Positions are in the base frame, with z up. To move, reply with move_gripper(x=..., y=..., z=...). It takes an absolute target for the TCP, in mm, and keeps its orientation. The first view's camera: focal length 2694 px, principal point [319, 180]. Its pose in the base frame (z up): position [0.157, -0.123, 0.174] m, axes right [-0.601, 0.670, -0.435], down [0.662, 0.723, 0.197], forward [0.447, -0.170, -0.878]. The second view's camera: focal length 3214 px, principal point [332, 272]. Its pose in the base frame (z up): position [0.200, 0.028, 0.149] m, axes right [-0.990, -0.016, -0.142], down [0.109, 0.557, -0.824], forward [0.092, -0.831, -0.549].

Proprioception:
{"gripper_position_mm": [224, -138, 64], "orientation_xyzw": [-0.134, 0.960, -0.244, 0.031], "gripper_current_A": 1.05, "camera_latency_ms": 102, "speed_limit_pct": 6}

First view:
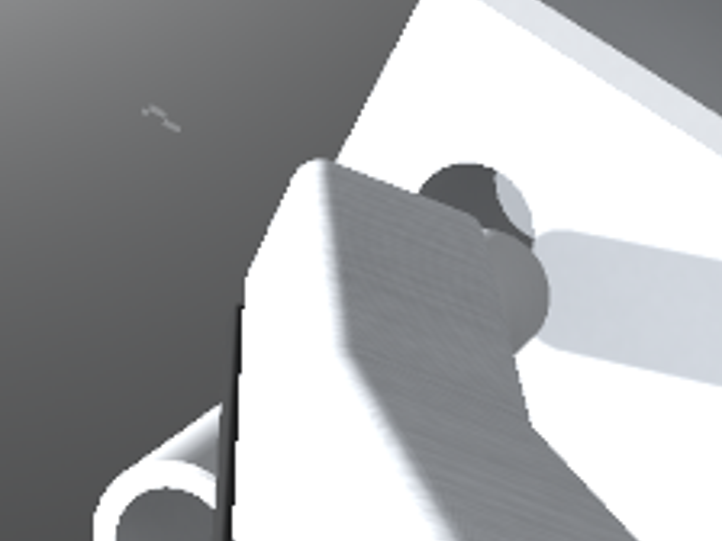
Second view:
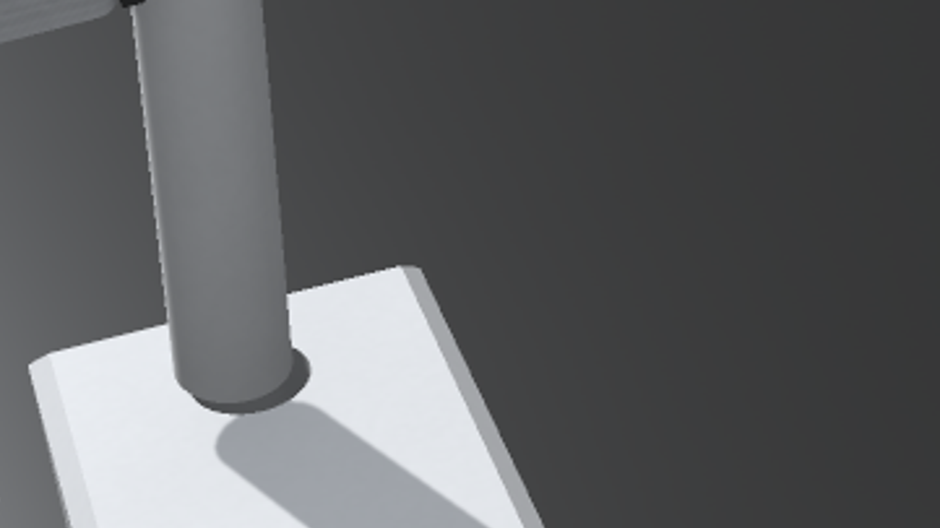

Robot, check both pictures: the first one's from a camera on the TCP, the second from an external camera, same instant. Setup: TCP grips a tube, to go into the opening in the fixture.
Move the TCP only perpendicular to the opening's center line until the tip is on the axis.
move_gripper(x=224, y=-142, z=64)
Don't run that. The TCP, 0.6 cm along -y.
move_gripper(x=224, y=-144, z=64)
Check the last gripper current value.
1.05 A
